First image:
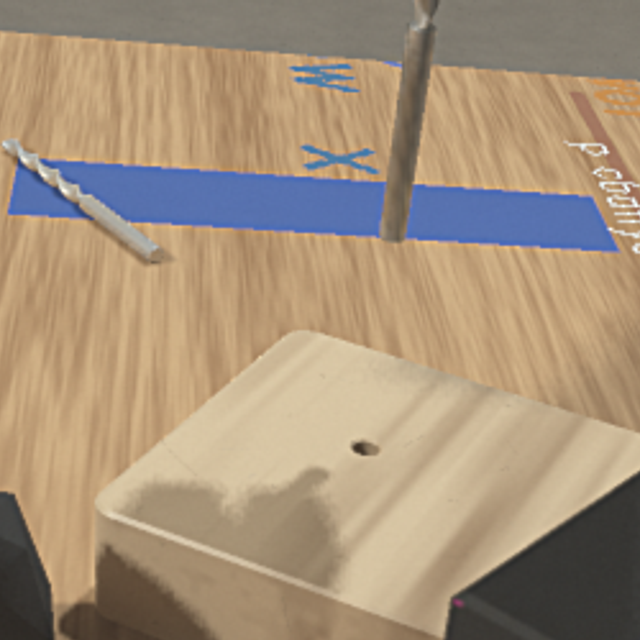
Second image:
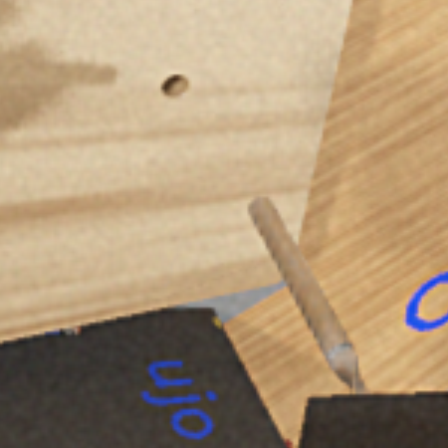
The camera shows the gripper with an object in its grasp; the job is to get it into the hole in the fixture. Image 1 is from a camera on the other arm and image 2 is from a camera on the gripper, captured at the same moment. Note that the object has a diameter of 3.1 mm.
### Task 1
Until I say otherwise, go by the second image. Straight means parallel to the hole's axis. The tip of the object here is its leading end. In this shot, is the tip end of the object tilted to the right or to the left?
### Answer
It's tilted to the right.

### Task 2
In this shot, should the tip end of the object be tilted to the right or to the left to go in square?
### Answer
It should be tilted to the left.

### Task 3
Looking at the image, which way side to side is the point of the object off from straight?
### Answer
Right

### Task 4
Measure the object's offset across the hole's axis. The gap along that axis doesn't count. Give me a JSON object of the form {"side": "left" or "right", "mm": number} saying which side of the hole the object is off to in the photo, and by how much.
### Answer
{"side": "right", "mm": 0.8}

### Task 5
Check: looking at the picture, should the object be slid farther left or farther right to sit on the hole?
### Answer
Farther left
